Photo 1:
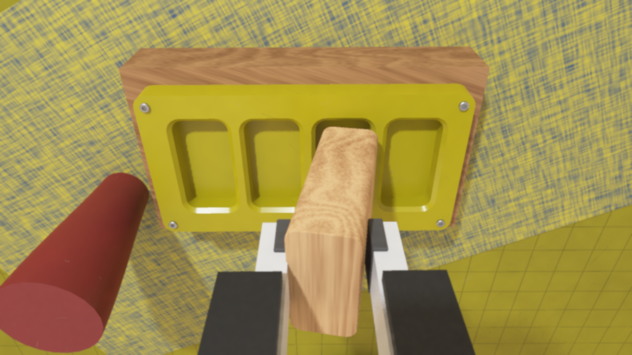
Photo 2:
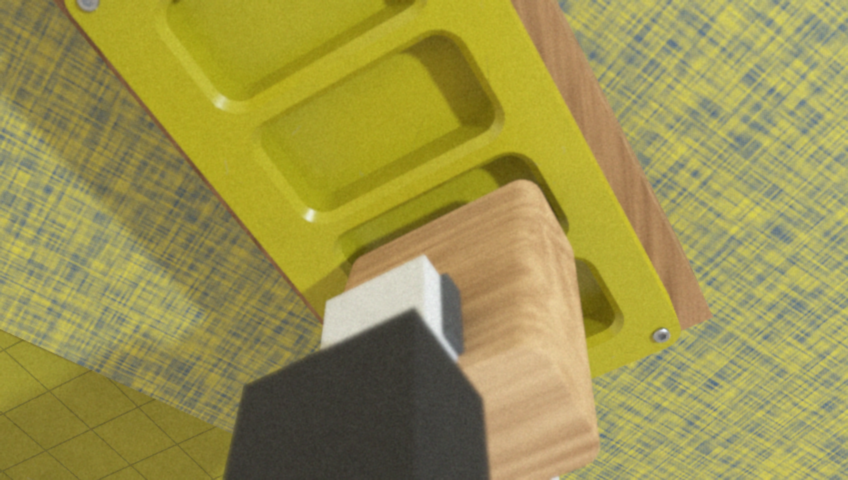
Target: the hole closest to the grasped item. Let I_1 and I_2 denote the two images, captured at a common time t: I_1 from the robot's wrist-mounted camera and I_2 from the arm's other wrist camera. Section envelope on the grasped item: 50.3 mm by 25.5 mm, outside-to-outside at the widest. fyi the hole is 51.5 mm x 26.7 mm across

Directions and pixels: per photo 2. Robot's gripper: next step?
Swing the grasped item's tail end 5° right and 9° farther from the camera, pivoting on its leading end. Move the grasped item 0.2 cm left and 0.2 cm closer to the camera. Then guide it straight in.
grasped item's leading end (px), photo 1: (348, 174)
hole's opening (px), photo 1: (342, 168)
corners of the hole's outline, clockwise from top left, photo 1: (315, 122), (372, 121), (366, 209), (315, 209)
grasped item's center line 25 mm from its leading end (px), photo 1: (341, 205)
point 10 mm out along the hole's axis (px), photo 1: (343, 179)
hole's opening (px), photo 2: (449, 240)
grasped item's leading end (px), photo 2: (461, 263)
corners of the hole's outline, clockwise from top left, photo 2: (332, 245), (519, 152), (568, 235), (388, 318)
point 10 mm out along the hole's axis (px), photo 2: (451, 263)
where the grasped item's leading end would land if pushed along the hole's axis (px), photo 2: (459, 245)
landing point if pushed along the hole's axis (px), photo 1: (347, 166)
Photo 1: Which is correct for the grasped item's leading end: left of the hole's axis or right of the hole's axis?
right
